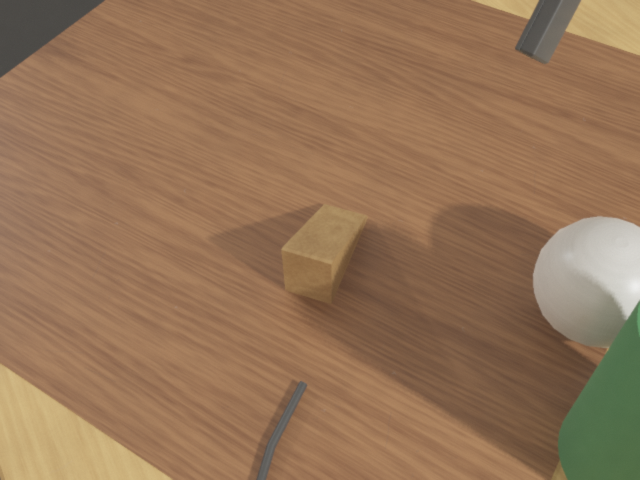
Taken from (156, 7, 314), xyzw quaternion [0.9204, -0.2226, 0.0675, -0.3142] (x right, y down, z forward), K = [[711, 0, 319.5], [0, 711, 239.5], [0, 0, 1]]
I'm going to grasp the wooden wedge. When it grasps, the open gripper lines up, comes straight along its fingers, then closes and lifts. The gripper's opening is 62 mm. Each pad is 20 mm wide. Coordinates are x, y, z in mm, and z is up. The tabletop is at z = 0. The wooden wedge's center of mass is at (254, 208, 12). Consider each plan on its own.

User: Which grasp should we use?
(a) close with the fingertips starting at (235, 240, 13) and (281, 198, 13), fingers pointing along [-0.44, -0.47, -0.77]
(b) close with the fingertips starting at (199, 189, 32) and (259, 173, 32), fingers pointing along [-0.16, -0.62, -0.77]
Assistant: (a)

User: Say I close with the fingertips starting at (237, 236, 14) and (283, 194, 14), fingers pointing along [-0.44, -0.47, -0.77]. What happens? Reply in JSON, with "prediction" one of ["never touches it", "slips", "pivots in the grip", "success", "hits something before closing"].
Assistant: {"prediction": "success"}

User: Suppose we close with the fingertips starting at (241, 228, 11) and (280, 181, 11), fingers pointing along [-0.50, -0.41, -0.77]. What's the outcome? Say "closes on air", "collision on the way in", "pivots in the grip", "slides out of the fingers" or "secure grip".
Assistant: secure grip

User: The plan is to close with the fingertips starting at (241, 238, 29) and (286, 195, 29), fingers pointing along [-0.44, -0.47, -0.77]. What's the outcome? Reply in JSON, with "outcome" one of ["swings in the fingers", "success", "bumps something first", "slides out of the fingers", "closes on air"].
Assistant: {"outcome": "closes on air"}

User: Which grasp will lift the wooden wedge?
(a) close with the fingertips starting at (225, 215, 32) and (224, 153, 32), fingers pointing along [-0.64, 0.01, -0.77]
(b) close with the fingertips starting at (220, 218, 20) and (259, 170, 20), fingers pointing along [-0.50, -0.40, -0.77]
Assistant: (b)

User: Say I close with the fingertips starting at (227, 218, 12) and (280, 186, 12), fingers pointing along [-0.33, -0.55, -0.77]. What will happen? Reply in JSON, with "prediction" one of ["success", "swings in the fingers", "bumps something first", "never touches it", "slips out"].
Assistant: {"prediction": "success"}

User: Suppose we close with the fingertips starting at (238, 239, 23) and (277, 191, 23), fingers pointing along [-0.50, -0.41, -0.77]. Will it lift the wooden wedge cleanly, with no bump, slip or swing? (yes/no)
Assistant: no

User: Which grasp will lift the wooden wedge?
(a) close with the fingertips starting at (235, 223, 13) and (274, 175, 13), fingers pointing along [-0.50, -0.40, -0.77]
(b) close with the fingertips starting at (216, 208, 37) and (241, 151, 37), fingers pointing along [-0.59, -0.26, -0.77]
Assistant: (a)
